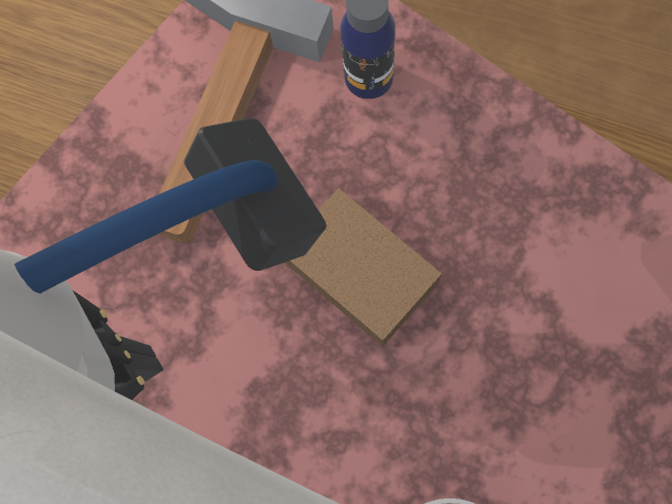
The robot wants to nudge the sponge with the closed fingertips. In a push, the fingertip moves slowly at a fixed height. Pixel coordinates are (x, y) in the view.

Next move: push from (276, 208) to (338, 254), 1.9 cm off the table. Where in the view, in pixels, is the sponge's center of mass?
(360, 267)

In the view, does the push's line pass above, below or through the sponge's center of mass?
Through it

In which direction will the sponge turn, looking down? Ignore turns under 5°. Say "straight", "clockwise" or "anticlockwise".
straight
